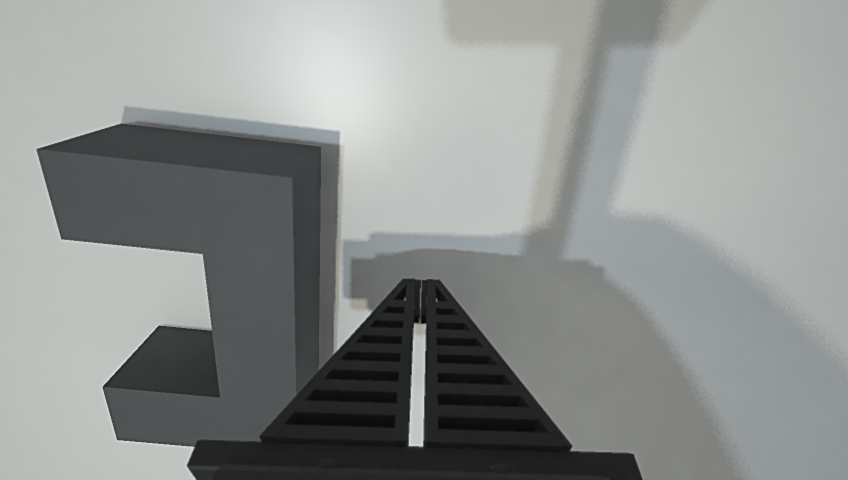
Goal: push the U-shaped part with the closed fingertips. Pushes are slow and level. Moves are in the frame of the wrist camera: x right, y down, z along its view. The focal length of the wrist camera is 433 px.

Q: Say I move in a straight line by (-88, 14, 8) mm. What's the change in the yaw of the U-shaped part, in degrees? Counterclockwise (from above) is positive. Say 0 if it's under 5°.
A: 0

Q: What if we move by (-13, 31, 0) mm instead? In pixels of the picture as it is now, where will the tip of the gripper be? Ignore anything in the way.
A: (380, 377)

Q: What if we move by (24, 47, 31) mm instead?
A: (482, 393)
